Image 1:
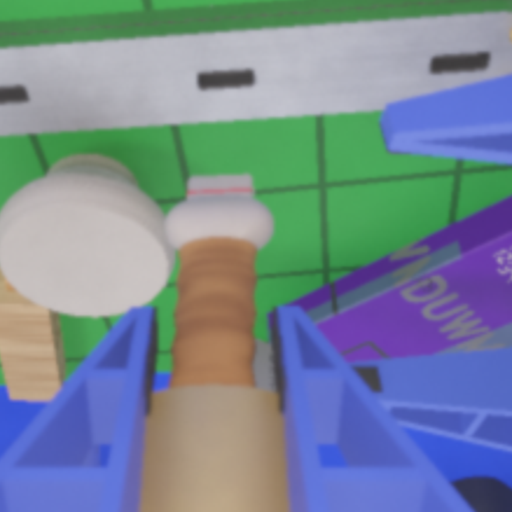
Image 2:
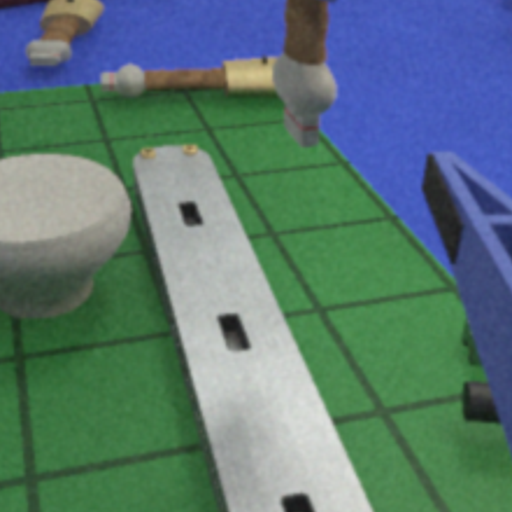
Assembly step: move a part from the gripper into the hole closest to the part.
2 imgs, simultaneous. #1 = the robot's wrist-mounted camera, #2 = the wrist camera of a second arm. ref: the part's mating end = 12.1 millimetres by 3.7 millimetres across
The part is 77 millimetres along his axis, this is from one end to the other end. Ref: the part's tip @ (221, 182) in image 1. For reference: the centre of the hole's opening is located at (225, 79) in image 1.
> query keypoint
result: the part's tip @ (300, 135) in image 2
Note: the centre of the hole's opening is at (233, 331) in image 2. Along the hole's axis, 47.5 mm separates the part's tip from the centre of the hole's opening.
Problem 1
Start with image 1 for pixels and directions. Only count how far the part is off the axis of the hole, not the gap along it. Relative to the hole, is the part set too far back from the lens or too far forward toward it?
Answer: Too far forward toward the lens, 13.2 mm.
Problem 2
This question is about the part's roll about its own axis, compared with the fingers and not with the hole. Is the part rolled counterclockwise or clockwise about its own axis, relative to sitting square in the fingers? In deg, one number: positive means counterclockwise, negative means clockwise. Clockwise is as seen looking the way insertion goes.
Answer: +5
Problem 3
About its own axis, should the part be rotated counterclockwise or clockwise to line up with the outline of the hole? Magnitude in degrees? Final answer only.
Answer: 1 degree clockwise
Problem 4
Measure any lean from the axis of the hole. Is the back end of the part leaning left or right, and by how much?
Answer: Left, 2°
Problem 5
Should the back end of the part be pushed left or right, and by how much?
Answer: Right, 2°
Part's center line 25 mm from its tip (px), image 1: (216, 284)
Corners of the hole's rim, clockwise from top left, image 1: (198, 73), (252, 69), (253, 85), (199, 89)
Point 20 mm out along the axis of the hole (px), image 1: (227, 137)
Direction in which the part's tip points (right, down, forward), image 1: [0.04, -0.83, 0.56]
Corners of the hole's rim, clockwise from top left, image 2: (218, 316), (236, 313), (249, 348), (230, 350)
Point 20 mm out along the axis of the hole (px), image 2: (235, 258)
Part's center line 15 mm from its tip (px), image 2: (303, 64)
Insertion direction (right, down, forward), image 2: [0.00, 0.87, 0.49]
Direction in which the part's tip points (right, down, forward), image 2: [0.01, 0.89, 0.45]
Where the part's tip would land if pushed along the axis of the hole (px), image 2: (288, 323)
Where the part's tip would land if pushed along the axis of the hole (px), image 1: (219, 30)
